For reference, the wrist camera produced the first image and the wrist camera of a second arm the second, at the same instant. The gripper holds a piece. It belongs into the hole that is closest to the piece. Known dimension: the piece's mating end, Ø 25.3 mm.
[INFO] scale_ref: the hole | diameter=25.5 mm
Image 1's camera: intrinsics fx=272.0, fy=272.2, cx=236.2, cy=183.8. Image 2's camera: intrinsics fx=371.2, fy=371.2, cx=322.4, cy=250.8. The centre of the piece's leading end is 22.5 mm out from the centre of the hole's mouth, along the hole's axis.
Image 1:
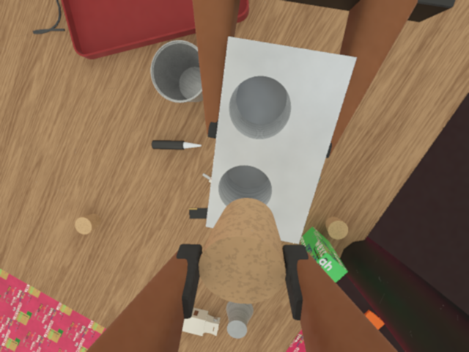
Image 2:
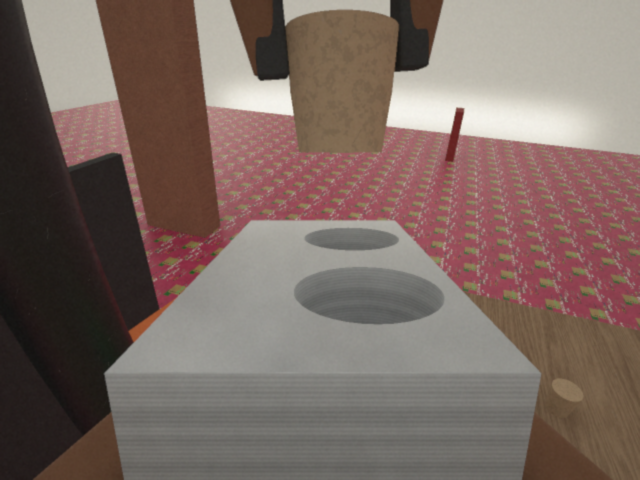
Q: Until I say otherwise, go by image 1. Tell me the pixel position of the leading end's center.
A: [247, 221]
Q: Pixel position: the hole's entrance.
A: [244, 190]
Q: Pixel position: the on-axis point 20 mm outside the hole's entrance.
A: [241, 212]
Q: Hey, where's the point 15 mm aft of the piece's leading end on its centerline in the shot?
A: [244, 245]
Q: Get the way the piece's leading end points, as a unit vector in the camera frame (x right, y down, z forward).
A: [0.10, -0.43, 0.90]
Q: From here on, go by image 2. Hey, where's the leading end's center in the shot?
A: [340, 152]
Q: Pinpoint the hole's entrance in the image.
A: [351, 237]
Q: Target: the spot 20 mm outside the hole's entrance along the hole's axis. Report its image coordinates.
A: [352, 162]
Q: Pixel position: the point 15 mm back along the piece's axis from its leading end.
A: [340, 89]
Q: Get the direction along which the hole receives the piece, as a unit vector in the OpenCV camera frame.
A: [0.00, 0.96, 0.27]
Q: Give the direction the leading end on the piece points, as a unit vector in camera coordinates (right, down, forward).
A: [0.00, 0.96, 0.27]
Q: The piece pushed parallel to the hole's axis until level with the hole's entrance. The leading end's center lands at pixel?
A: [339, 235]
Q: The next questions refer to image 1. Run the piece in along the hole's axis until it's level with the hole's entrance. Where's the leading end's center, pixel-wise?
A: [250, 195]
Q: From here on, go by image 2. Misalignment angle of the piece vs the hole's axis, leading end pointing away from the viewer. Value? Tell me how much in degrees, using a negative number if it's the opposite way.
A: 0.0
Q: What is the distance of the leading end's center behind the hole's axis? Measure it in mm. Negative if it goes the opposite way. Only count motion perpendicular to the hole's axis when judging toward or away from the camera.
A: 1.9
